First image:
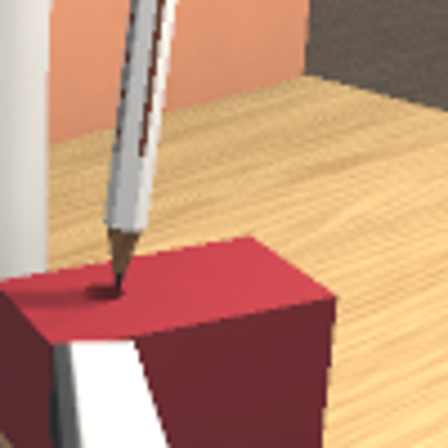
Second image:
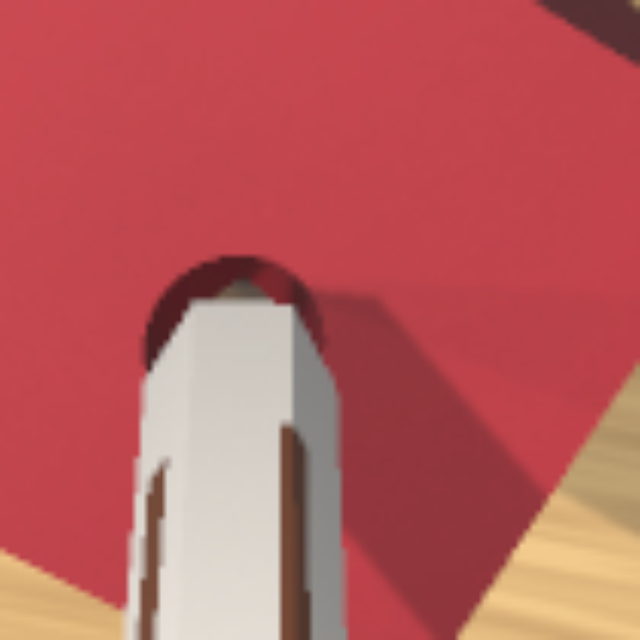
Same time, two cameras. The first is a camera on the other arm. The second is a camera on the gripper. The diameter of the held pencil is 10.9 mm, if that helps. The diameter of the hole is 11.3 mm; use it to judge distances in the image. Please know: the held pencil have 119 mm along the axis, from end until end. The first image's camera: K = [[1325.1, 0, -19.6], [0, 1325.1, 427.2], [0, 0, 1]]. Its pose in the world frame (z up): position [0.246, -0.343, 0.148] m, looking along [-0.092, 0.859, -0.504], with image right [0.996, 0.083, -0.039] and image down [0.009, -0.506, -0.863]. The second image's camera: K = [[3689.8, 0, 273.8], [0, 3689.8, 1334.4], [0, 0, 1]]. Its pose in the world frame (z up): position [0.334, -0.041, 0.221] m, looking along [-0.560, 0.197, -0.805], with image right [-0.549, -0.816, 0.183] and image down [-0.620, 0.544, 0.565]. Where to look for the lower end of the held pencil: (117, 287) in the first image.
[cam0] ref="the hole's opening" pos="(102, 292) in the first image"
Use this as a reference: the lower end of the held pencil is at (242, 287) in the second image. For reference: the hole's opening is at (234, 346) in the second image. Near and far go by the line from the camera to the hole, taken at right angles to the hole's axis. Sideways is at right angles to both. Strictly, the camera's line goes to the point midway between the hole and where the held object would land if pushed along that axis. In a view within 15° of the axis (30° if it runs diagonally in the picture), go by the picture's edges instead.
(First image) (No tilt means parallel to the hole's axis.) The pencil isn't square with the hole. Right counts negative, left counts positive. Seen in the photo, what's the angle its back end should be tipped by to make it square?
6°
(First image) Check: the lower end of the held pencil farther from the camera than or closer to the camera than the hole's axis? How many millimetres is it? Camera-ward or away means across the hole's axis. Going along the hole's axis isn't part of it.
3 mm closer
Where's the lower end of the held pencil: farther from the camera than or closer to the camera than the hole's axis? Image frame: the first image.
Closer
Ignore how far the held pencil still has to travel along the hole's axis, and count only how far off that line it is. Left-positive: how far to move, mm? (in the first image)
4 mm
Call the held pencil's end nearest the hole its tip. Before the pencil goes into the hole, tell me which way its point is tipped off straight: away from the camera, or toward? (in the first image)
Toward
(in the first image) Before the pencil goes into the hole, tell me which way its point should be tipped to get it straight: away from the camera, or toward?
Away
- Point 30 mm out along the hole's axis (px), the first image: (103, 181)
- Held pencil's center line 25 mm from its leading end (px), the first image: (129, 191)
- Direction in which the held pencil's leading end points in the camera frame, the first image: [-0.08, 0.92, 0.38]
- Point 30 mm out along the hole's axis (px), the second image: (329, 537)
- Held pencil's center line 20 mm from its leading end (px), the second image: (240, 407)
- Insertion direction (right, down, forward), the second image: [-0.18, -0.56, 0.80]
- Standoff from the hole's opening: 2 mm
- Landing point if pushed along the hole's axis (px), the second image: (235, 273)
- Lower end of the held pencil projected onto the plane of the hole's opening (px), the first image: (117, 296)
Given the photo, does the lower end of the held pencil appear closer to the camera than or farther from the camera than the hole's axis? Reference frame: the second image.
Closer
